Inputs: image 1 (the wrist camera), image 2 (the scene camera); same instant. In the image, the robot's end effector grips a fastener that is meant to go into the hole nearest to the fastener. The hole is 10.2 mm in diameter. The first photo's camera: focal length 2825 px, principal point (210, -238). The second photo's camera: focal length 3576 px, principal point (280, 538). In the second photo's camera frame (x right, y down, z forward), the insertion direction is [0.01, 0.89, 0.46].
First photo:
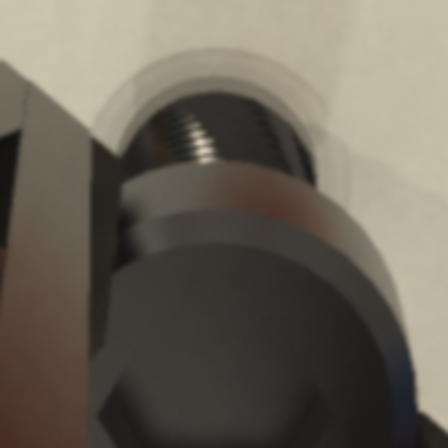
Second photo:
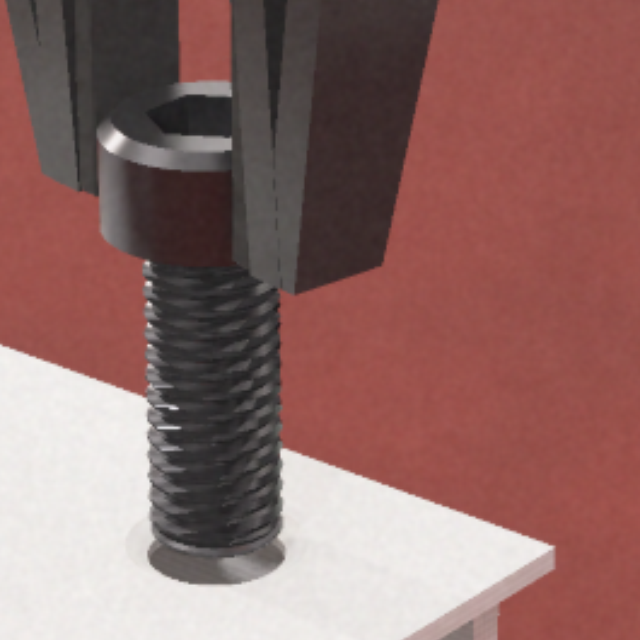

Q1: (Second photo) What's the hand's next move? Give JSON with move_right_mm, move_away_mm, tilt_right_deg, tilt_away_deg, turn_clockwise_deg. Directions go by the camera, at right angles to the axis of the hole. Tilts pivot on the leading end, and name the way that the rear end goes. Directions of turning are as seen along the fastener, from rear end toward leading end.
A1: {"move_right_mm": 0.0, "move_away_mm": 0.0, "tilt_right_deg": 0, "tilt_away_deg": 0, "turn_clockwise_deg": 0}
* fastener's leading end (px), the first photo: (215, 185)
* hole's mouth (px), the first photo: (215, 180)
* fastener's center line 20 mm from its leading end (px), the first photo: (215, 315)
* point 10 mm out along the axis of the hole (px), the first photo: (215, 239)
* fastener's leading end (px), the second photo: (216, 529)
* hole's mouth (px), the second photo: (216, 542)
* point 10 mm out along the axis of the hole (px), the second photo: (214, 418)
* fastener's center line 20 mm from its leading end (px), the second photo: (211, 276)
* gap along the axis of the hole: 1.0 mm
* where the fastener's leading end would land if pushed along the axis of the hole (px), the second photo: (216, 541)
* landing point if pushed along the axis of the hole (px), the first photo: (215, 179)
